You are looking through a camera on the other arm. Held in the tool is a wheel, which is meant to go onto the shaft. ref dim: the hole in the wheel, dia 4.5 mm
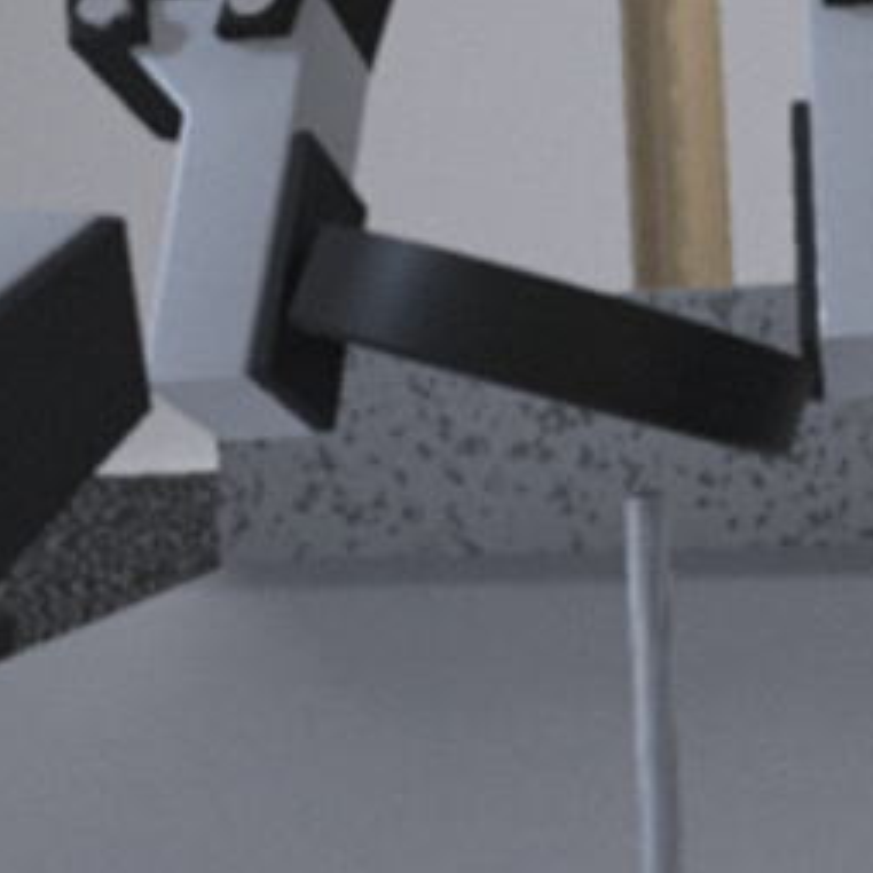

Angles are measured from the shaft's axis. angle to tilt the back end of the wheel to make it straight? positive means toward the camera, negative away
+6°

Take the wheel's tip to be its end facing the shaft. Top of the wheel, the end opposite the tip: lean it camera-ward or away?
Camera-ward

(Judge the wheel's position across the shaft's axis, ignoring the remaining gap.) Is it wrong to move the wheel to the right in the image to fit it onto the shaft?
No

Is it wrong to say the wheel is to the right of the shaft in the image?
Yes

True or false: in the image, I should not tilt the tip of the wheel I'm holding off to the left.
True
